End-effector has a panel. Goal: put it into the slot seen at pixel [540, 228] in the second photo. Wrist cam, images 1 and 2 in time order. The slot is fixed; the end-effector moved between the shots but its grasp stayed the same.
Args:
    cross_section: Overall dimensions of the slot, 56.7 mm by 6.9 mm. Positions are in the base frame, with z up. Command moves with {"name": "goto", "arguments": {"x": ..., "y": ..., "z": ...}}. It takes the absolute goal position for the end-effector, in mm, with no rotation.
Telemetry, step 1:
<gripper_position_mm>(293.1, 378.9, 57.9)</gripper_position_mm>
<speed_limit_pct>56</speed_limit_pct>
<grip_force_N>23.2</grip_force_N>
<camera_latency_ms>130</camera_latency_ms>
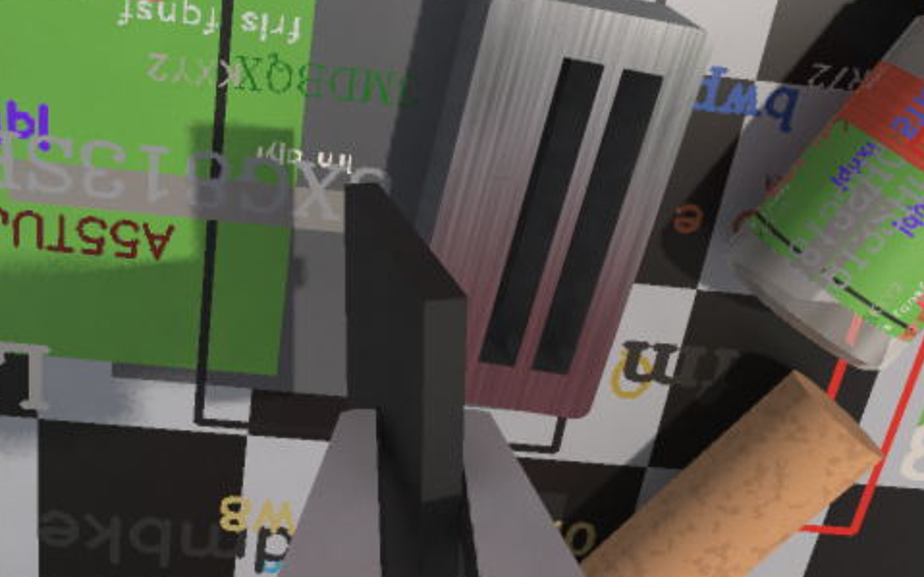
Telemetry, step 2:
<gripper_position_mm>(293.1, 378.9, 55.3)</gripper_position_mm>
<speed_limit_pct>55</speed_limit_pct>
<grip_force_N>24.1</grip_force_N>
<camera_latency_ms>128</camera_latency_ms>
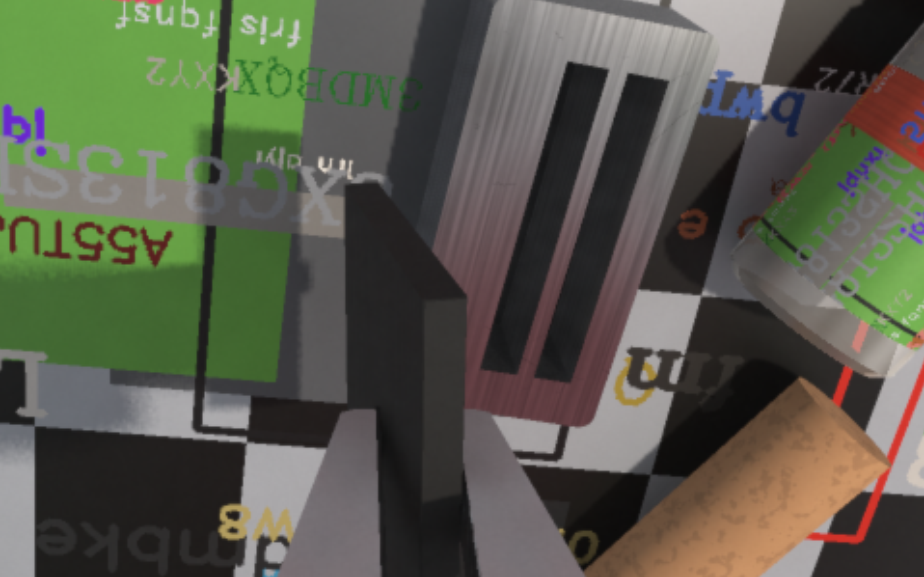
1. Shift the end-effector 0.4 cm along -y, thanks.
{"name": "goto", "arguments": {"x": 293.1, "y": 374.9, "z": 55.3}}

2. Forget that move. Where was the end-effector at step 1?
(293.1, 378.9, 57.9)

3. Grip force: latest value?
24.1 N

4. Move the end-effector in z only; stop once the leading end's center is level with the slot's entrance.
{"name": "goto", "arguments": {"x": 293.1, "y": 378.9, "z": 44.6}}
